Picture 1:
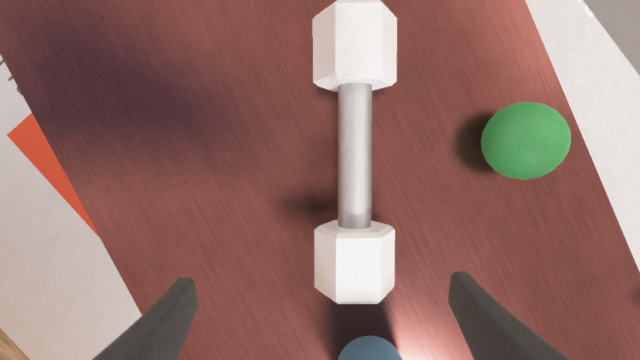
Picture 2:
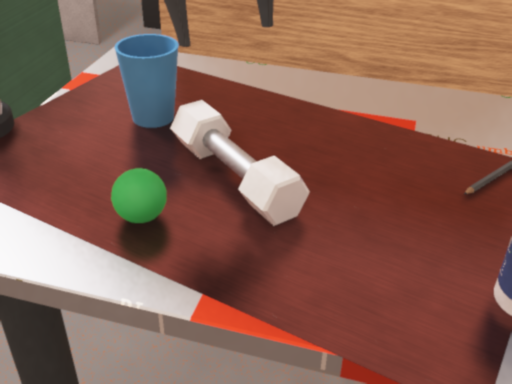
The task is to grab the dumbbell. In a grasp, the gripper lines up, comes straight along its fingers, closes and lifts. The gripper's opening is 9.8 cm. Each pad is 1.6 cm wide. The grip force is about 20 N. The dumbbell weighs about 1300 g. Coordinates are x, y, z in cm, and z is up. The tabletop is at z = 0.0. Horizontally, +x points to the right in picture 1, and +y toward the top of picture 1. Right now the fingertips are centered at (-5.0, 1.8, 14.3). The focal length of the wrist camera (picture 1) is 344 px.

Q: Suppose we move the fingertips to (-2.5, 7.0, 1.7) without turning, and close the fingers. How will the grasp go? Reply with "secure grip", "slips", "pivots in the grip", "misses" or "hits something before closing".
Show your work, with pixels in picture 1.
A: Open fingertips: (289, 155) and (421, 153)
Their height above the table: 1.7 cm
Way in: clear.
The fingers overlap it by 2.3 cm from their tips.
Width at the pads: 2.3 cm
Once gripped, the pads press on it head-on.
Weight: about 1300 g
Center of mass: (354, 156)
The pads can hold that.
Answer: secure grip

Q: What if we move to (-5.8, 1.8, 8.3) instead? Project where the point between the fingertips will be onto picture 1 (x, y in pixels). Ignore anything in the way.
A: (308, 247)

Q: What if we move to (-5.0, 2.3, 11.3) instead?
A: (322, 255)
